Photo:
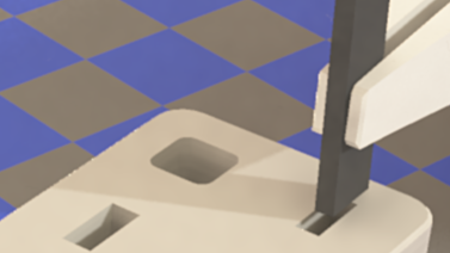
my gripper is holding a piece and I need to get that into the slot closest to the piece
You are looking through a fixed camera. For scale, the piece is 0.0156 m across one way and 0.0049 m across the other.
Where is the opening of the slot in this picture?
(326, 215)

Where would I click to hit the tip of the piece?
(341, 201)

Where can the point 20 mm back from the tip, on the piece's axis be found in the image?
(349, 124)

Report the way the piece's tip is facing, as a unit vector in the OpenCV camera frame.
[0.00, 0.83, 0.55]

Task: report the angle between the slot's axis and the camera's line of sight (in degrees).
57

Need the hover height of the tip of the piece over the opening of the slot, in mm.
1.3

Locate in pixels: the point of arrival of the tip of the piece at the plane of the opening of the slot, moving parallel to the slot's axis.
(340, 206)

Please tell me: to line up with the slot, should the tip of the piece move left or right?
left

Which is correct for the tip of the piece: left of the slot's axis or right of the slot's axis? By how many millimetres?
2.9 mm right

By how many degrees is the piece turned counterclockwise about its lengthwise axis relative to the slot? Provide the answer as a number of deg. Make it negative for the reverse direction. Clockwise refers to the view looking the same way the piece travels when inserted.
0

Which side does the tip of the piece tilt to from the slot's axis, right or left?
right

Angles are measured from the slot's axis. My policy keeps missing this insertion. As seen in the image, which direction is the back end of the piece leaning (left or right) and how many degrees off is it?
Left, 2 degrees

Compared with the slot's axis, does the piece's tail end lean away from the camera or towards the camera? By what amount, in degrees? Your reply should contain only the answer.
1° away

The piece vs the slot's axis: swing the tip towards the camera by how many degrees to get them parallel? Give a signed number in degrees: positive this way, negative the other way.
-1

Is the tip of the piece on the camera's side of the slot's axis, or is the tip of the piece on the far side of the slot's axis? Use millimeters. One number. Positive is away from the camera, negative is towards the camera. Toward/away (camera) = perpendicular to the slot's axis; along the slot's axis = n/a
4.4

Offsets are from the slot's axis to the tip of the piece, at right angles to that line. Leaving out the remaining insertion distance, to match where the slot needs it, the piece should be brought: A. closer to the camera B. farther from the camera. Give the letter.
A
